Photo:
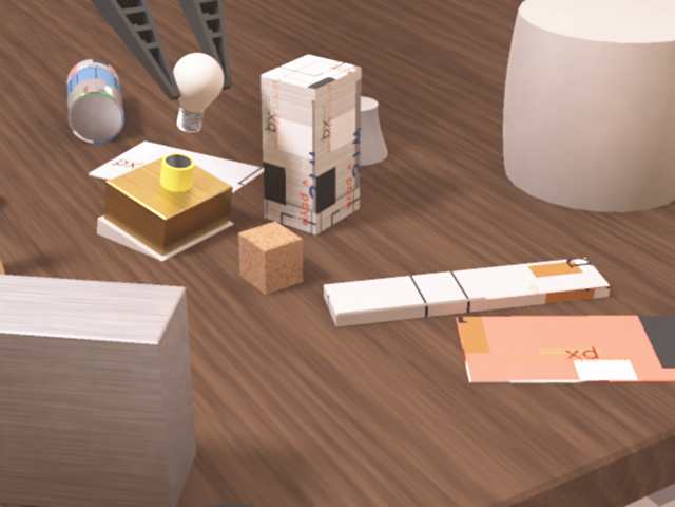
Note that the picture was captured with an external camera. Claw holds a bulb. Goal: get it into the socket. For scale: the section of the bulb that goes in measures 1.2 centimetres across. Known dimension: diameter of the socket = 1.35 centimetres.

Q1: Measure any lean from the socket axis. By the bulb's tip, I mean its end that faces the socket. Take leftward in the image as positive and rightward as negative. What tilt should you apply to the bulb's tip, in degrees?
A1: -4°
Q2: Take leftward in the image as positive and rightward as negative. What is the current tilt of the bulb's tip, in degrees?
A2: 4°
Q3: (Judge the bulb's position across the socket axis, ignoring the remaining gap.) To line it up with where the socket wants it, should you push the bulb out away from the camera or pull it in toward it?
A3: Push out
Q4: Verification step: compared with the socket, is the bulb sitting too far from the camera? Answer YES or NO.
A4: NO
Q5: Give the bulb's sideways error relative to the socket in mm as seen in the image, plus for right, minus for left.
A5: +3.2 mm
